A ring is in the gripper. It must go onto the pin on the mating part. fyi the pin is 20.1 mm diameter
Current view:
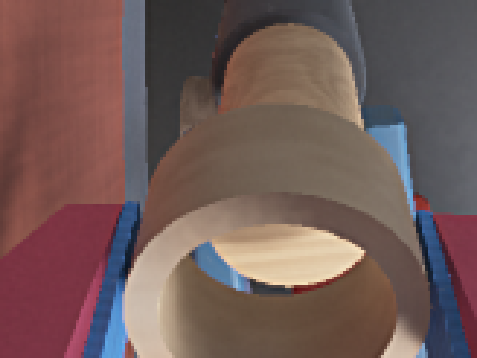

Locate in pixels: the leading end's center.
(277, 219)

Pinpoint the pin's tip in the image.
(291, 220)

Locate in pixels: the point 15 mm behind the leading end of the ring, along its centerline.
(277, 317)

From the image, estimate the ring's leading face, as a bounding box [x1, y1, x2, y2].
[147, 101, 406, 315]

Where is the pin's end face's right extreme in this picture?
(378, 219)

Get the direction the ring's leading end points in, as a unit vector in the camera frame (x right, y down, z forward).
[-0.04, -0.69, 0.72]

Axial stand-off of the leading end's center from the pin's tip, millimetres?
7 mm

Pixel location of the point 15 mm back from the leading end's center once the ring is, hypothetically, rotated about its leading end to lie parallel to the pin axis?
(277, 317)

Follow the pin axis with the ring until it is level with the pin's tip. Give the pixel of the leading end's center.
(277, 182)

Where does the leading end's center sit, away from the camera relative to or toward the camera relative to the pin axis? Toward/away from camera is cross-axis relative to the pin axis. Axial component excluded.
Toward

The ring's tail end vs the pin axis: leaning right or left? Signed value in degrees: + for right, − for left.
0.0
